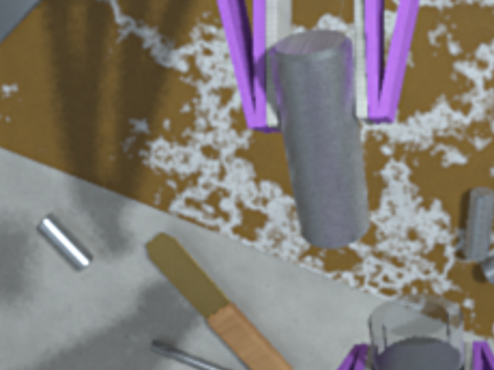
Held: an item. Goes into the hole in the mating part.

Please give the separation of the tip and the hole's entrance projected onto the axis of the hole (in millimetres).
20.6 mm
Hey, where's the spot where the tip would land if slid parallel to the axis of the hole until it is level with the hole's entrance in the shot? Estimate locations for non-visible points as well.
(347, 319)
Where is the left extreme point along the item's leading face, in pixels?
(306, 233)
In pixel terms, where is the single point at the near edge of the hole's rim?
(418, 336)
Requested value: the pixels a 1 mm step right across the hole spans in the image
4.8
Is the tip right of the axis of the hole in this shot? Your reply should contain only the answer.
No
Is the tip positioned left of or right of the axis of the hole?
Left
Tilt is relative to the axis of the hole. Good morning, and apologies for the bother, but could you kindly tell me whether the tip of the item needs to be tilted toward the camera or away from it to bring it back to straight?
Toward
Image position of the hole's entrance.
(415, 318)
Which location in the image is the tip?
(335, 230)
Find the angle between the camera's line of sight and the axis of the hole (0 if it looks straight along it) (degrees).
57°
